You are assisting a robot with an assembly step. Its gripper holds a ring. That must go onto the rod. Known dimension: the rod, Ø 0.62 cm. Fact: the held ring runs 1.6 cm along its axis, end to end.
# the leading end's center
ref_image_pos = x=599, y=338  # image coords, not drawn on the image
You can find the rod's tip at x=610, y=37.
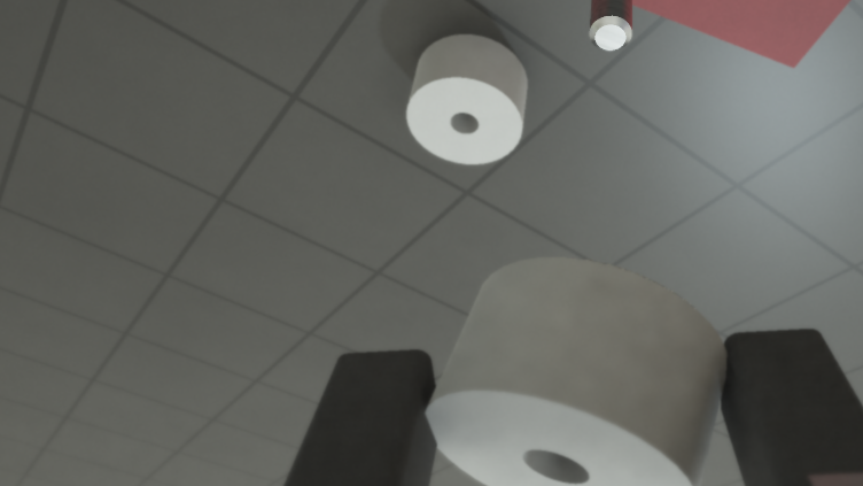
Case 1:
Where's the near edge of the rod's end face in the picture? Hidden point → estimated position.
x=610, y=24

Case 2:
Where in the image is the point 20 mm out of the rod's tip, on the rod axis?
x=606, y=135

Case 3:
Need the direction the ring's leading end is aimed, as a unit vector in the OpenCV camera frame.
[0.31, -0.79, 0.52]

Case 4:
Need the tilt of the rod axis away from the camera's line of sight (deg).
38°

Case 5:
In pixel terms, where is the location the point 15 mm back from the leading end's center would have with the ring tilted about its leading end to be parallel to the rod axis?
x=594, y=467

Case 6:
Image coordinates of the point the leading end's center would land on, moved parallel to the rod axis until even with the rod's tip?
x=610, y=34

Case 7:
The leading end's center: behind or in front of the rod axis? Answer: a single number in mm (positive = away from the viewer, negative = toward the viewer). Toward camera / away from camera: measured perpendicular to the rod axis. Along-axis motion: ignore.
-0.6

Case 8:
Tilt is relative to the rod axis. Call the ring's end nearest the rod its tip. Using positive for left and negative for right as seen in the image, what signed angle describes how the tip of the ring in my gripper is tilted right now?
-14°

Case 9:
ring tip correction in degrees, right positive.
-14
